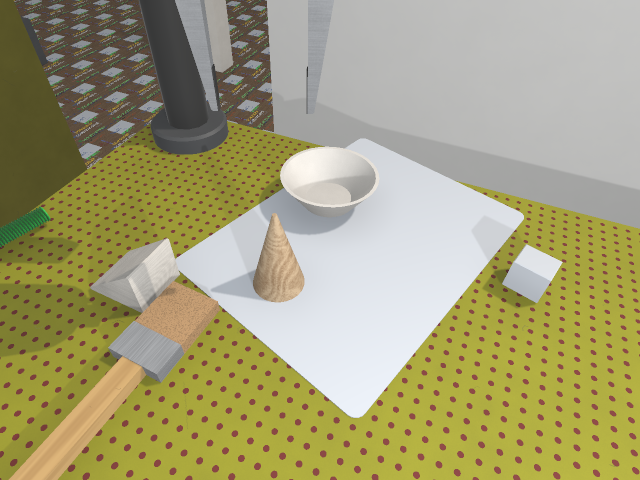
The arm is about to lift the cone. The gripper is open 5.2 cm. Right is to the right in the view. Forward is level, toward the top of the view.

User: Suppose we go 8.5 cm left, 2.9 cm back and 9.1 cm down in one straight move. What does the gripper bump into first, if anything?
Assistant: Nothing
